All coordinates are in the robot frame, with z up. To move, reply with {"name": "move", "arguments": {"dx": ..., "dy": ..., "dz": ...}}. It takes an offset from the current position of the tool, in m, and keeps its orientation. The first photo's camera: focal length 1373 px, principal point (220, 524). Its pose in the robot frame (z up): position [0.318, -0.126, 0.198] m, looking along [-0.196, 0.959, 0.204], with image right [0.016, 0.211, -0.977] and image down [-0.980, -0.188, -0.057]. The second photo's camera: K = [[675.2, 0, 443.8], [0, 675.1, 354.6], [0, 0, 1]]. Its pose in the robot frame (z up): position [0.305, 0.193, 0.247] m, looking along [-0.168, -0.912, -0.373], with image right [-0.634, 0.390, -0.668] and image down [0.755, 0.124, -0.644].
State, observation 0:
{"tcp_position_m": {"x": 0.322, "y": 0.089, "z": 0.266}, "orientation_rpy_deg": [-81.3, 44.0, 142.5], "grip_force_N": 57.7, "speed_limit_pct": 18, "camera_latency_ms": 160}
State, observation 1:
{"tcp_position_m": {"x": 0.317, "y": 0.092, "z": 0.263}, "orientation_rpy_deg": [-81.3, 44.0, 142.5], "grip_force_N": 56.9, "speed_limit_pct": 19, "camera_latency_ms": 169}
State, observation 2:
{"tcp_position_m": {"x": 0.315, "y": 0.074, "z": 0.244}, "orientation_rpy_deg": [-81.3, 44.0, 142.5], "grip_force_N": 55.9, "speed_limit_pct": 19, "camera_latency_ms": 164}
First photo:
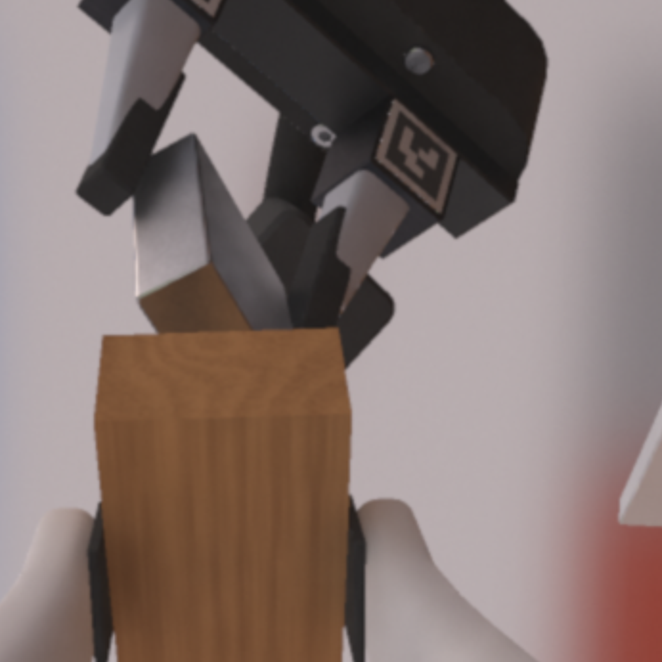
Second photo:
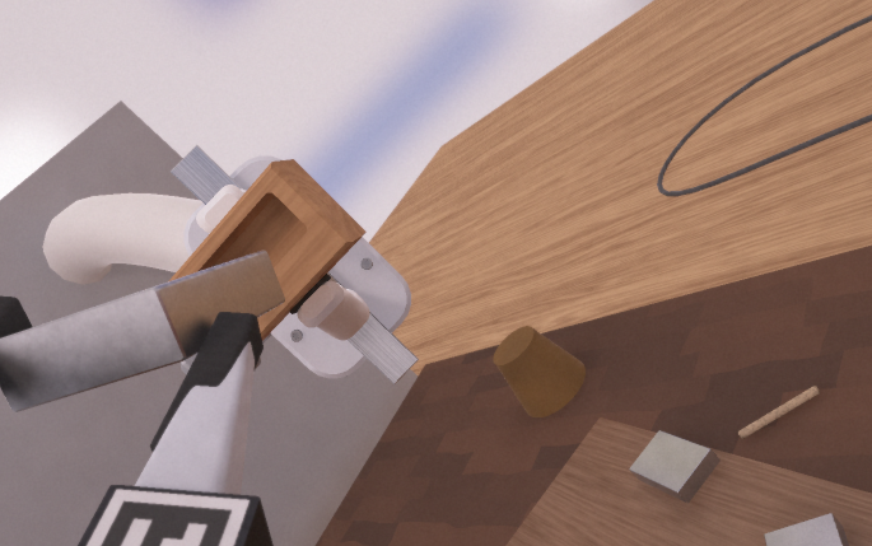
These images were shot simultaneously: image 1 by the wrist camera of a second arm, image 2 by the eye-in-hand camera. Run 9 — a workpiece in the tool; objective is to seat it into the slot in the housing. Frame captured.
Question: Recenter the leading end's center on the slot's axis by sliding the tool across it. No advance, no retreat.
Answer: {"name": "move", "arguments": {"dx": -0.002, "dy": 0.000, "dz": 0.004}}
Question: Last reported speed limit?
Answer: 19%
